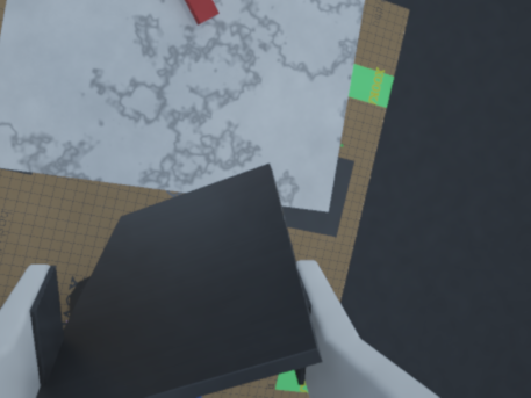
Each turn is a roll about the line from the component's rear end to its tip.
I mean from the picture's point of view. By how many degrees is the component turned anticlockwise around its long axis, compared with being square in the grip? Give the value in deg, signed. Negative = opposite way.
22
